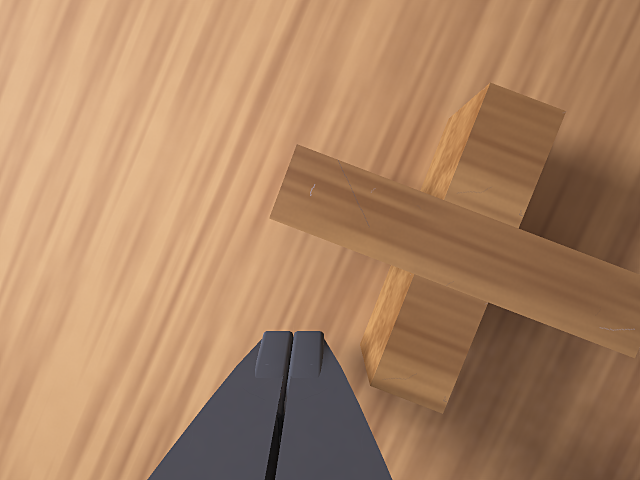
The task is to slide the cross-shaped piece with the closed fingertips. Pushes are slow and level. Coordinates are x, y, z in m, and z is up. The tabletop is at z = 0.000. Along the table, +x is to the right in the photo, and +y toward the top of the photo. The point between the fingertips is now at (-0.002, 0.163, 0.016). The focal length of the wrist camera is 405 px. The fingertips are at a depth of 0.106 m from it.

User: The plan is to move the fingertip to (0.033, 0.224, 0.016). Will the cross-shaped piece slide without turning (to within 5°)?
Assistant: No.

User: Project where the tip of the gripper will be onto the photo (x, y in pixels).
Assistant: (429, 109)

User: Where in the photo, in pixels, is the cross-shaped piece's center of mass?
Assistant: (446, 247)

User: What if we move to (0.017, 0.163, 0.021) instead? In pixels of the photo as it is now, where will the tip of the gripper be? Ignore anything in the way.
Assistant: (367, 352)

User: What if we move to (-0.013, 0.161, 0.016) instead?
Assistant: (250, 351)

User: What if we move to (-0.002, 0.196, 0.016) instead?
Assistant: (293, 218)

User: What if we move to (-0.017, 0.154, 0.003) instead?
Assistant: (245, 361)

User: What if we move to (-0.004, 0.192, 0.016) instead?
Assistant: (286, 233)

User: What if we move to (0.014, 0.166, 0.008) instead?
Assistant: (352, 327)
